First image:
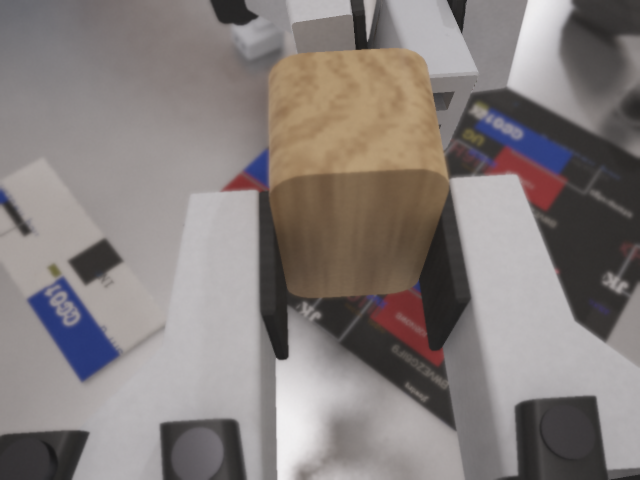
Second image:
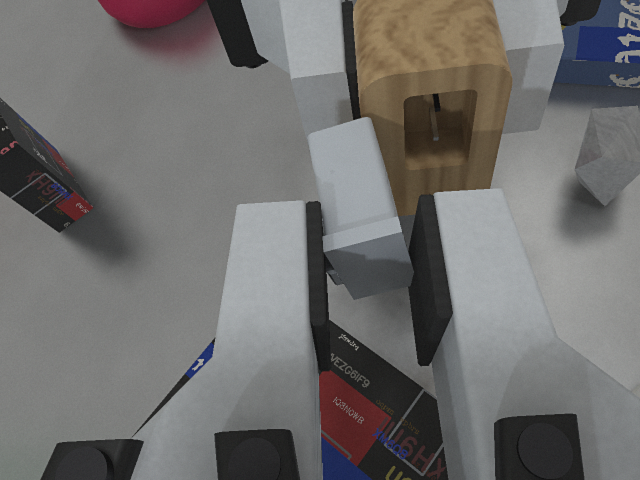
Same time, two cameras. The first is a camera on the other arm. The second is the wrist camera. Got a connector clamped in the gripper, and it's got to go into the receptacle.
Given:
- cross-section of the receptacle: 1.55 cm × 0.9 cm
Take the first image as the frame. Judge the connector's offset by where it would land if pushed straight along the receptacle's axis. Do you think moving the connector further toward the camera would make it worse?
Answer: No
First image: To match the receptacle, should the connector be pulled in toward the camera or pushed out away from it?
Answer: Pulled in
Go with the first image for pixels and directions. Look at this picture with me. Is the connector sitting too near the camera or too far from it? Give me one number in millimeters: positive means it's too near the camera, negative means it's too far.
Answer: -3.7 mm
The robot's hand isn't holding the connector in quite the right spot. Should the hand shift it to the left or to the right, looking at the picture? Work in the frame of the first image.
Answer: It should shift it to the left.
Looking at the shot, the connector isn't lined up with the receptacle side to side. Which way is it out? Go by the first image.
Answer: Right
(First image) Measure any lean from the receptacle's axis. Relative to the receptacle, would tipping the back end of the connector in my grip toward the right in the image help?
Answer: Yes
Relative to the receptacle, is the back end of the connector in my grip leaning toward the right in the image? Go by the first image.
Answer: No
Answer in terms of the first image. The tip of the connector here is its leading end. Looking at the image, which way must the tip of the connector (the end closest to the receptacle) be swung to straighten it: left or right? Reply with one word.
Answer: left
